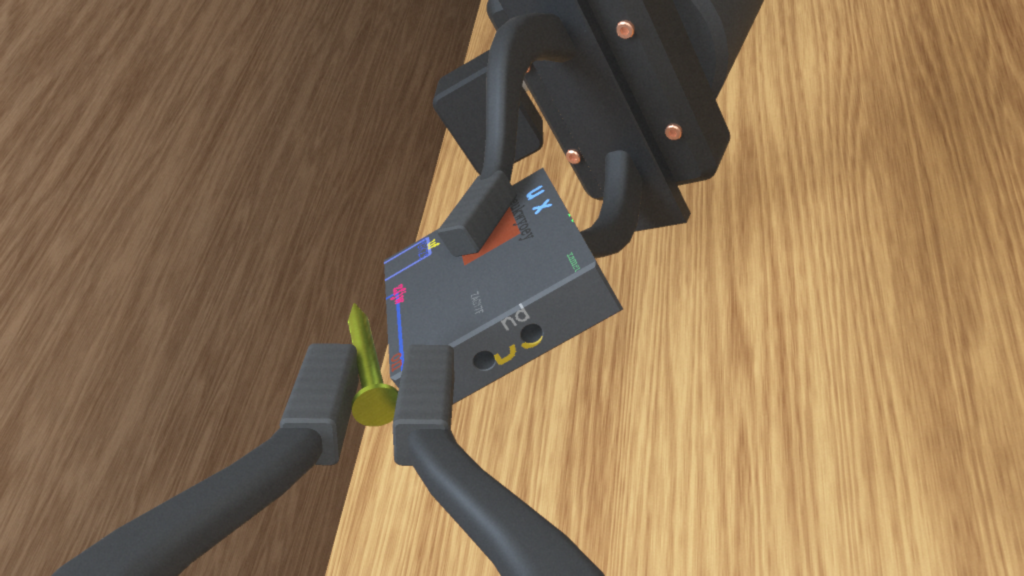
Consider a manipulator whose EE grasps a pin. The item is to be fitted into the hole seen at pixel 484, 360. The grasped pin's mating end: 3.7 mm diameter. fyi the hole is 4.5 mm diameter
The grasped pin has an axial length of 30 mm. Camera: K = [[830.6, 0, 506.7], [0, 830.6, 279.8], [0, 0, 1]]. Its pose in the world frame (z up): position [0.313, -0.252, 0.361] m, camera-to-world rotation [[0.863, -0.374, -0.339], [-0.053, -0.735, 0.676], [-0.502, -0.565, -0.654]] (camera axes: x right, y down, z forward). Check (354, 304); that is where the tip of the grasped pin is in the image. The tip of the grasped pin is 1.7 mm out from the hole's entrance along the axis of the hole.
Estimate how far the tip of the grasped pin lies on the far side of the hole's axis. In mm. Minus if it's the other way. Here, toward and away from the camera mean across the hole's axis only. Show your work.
Tip at (354, 304), hole at (484, 360)
Gap along the axis ≈ 1.7 mm
Pushed straight in, it lands at (354, 300)
Its miss has a component of 76.5 px nearer to the camera
Scale that way ≈ 4.37 px/mm
Offset = 76.5 / 4.37 = 17.5 mm
So: -17.5

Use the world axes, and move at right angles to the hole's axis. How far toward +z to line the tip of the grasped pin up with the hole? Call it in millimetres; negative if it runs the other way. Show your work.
Move to the right ≈ 23.7 mm, along [0.86, 0.11, -0.50]
Move further from the camera ≈ 17.5 mm, along [-0.44, -0.34, -0.83]
z: 23.7 × -0.5 + 17.5 × -0.83 = -26.4 mm
So: -26.4

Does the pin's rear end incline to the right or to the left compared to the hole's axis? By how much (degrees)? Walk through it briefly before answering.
Tip at (354, 304)
20 mm back along its center line: (369, 369)
If it were straight, that would be at (353, 361)
The difference has a component of 14.1 px to the right
At about 6.04 px/mm, that's 14.1 / 6.04 = 2.3 mm
Its rear end leans asin(2.3 / 20) = 7° that way, so its tip points to the left
So: 7° right

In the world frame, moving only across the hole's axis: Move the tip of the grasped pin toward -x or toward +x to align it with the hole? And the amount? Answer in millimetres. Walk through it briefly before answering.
Move to the right ≈ 23.7 mm, along [0.86, 0.11, -0.50]
Move further from the camera ≈ 17.5 mm, along [-0.44, -0.34, -0.83]
x: 23.7 × 0.86 + 17.5 × -0.44 = 12.7 mm
So: 12.7 mm +x

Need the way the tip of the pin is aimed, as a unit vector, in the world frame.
[-0.31, 0.95, -0.09]

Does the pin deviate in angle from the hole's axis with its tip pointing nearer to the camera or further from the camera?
Nearer

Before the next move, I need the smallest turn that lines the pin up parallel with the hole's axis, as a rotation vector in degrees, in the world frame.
[-8, -3, -3]

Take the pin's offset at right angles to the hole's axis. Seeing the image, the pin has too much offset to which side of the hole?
The left

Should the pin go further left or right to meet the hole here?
right

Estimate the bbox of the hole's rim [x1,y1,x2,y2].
[473, 351, 495, 370]

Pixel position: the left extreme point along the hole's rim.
(473, 362)

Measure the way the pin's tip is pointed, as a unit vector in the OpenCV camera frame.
[-0.27, -0.53, 0.80]

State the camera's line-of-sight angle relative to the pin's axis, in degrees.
34

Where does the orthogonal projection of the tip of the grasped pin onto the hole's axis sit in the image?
(485, 365)
